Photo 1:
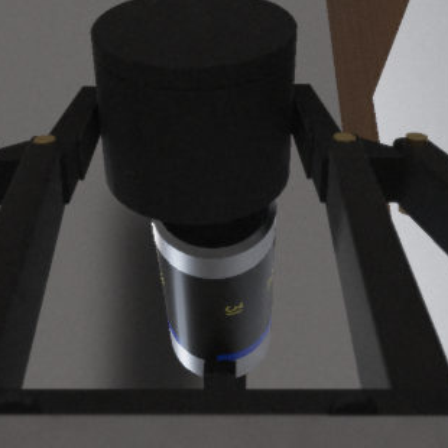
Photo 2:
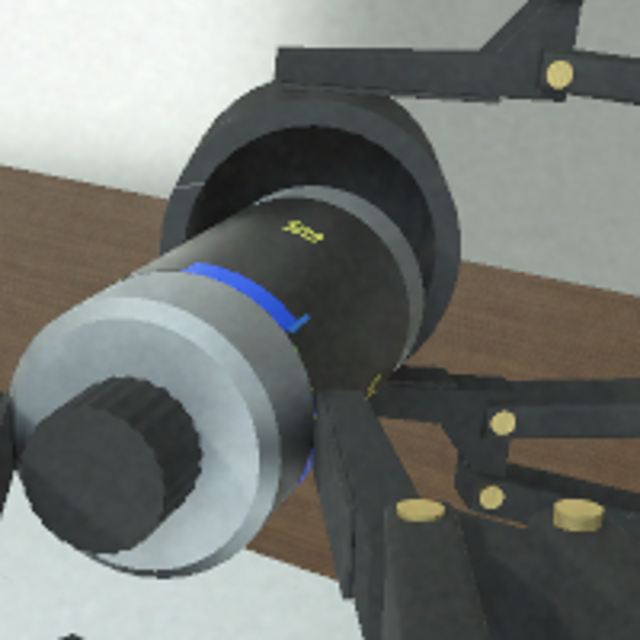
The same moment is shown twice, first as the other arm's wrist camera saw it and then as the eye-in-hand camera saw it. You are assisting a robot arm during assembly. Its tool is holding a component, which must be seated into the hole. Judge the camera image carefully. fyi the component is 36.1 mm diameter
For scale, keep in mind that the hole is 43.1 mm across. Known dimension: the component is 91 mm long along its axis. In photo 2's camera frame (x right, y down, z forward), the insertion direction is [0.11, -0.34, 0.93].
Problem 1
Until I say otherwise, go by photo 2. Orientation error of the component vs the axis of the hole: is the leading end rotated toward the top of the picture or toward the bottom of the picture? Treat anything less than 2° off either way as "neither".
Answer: neither
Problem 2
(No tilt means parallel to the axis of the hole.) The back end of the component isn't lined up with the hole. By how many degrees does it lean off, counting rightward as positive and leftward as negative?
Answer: -16°
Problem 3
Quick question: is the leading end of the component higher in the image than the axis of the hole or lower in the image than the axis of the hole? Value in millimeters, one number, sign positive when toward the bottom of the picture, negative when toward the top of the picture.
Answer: 4
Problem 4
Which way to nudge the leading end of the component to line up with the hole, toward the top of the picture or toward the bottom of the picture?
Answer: Up
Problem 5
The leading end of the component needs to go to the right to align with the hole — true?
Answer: No
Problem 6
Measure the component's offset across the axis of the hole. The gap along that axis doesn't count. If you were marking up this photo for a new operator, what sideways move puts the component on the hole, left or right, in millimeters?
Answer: Left, 2 mm
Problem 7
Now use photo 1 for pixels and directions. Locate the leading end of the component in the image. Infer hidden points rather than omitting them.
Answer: [212, 200]
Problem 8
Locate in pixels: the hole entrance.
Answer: [197, 166]
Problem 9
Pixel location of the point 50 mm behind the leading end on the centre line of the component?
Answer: [218, 292]
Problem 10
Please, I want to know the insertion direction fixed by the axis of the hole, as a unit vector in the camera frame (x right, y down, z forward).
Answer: [-0.03, -0.87, -0.48]
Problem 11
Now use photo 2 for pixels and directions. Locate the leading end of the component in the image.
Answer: [318, 292]
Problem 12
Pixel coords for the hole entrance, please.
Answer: [309, 252]
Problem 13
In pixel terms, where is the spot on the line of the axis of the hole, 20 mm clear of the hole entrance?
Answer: [306, 279]
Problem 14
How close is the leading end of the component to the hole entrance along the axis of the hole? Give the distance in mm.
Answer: 10 mm
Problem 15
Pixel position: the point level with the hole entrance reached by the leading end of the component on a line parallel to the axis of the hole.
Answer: [319, 278]
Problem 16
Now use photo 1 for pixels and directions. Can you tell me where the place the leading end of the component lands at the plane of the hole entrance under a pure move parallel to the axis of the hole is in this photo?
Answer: [212, 171]
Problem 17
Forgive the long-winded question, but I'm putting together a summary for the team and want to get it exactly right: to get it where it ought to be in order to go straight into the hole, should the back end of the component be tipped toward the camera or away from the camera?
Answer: Toward
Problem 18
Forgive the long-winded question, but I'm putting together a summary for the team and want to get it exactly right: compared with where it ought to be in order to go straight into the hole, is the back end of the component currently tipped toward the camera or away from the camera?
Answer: Away
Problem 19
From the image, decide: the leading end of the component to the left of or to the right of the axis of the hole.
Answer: Right
